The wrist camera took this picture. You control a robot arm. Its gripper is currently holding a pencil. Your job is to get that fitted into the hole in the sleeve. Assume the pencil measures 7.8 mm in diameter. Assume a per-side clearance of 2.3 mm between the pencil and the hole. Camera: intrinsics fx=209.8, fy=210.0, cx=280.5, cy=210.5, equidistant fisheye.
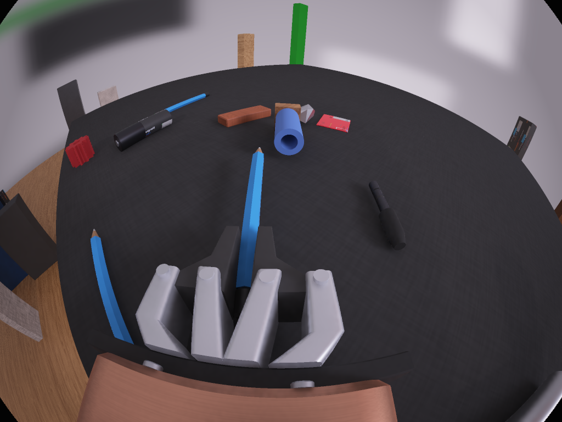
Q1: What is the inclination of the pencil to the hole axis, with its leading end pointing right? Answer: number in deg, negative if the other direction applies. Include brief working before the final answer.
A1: Leading end at (259, 147)
50 mm back along its center line: (253, 198)
If it were straight, that would be at (251, 194)
The difference has a component of 2.3 px right
At about 2.01 px/mm, that's 2.3 / 2.01 = 1.1 mm
Its back end leans asin(1.1 / 50) = 1° that way, so its leading end points left
So: -1

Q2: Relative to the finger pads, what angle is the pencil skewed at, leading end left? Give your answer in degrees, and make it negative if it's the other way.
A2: 1

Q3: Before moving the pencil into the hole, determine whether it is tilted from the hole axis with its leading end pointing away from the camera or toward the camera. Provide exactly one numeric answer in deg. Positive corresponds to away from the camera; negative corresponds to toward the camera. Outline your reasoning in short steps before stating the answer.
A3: Leading end at (259, 147)
50 mm back along its center line: (253, 198)
If it were straight, that would be at (251, 194)
The difference has a component of 3.3 px away from the camera
At about 1.54 px/mm, that's 3.3 / 1.54 = 2.1 mm
Its back end leans asin(2.1 / 50) = 2° that way, so its leading end points toward the camera
So: -2

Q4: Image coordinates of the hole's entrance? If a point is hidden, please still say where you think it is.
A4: (289, 142)

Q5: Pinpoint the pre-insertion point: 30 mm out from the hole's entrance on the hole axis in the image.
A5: (290, 164)

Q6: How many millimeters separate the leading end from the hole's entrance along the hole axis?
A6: 9.3 mm

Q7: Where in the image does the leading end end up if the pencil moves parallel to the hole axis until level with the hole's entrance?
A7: (260, 141)
